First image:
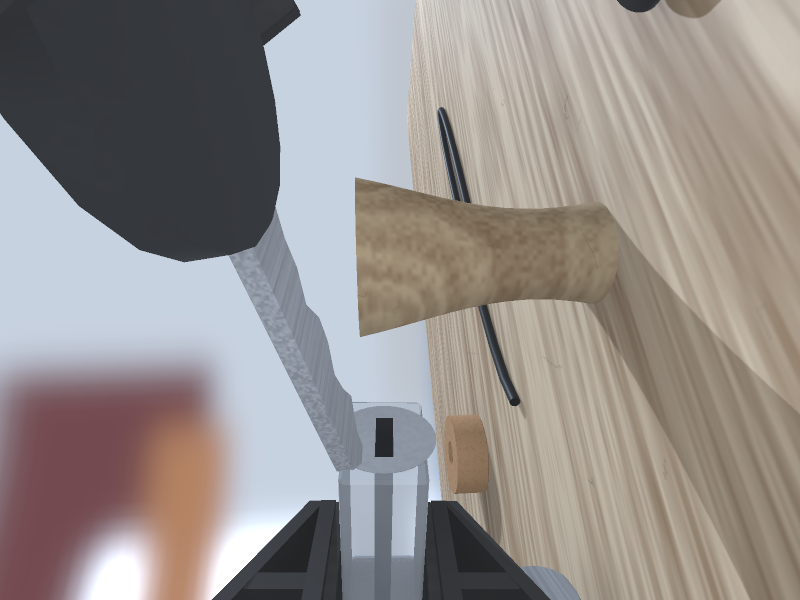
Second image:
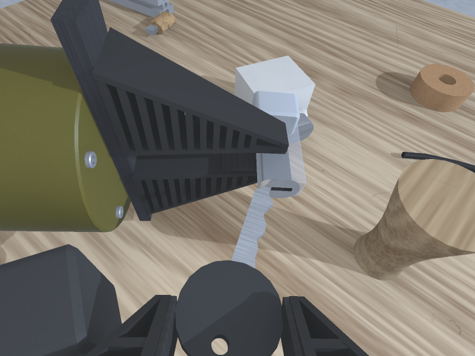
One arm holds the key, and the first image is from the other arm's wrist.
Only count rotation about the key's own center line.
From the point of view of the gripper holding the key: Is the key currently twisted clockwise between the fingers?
yes
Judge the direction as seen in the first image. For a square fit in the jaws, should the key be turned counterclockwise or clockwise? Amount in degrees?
8 degrees counterclockwise
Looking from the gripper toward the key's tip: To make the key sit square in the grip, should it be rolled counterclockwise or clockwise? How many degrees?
8 degrees counterclockwise
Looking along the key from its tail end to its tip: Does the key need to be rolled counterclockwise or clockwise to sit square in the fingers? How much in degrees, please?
8 degrees counterclockwise
